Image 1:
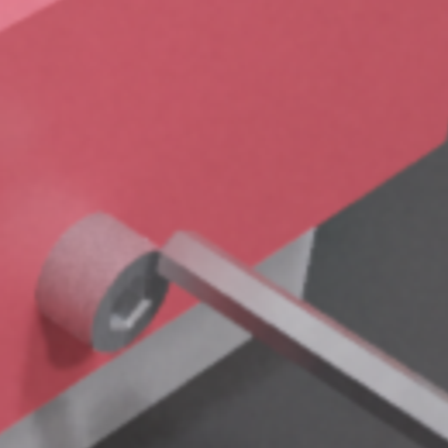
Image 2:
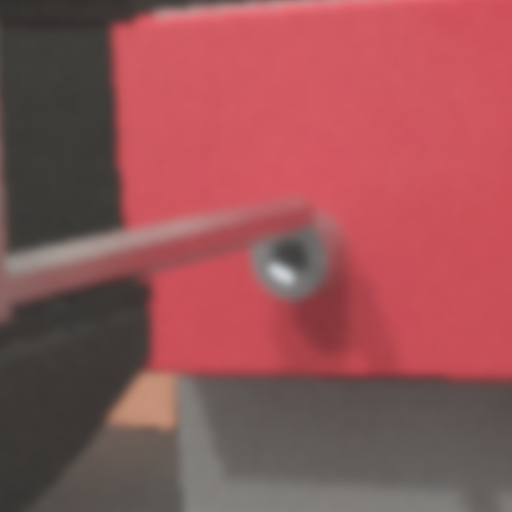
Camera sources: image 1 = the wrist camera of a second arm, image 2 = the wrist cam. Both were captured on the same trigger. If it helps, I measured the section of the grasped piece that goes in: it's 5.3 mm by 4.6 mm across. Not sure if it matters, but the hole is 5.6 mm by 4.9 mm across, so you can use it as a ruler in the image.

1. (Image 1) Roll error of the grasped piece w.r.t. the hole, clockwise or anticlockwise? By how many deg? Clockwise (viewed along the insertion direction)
Unclear from this view: probably between 20° clockwise and 9° anticlockwise. A closer look or another angle would help.

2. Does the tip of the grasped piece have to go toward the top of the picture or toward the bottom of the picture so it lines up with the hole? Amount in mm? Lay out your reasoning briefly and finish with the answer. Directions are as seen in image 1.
Tip at [172, 249], hole at [132, 302]
Gap along the axis ≈ 1.5 mm
Pushed straight in, it lands at [160, 241]
Its miss has a component of 65.7 px toward the top of the picture
Scale that way ≈ 10.62 px/mm
Offset = 65.7 / 10.62 = 6.2 mm
So: 6.2 mm down
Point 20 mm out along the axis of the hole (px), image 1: [295, 412]
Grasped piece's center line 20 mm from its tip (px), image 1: [340, 359]
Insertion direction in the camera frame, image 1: [-0.67, -0.51, 0.54]
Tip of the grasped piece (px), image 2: [300, 214]
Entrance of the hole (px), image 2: [288, 256]
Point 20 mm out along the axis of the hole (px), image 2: [220, 276]
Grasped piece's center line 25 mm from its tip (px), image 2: [213, 235]
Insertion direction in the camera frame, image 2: [0.41, 0.00, 0.91]
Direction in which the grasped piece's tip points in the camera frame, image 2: [0.41, 0.00, 0.91]
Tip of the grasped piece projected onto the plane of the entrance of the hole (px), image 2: [305, 213]

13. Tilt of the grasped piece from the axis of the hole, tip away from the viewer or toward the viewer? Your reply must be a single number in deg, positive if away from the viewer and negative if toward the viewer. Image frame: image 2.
0
